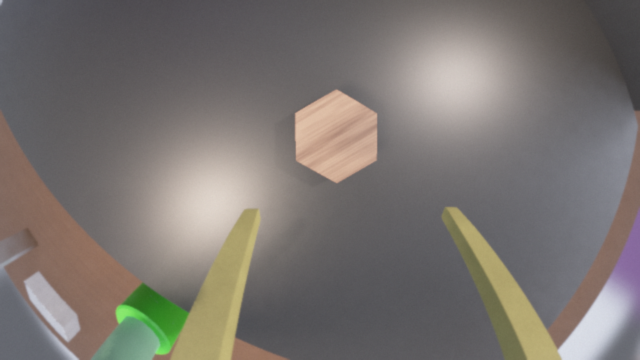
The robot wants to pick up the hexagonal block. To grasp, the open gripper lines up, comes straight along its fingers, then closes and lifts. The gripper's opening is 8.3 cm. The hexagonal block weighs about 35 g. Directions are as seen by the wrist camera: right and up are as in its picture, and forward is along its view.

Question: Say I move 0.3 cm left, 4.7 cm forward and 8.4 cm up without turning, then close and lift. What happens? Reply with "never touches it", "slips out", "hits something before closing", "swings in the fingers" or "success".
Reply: never touches it

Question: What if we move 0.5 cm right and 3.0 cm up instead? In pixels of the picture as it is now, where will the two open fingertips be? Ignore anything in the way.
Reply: (270, 142) and (451, 147)

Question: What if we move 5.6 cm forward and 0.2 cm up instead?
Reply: (280, 198) and (403, 198)
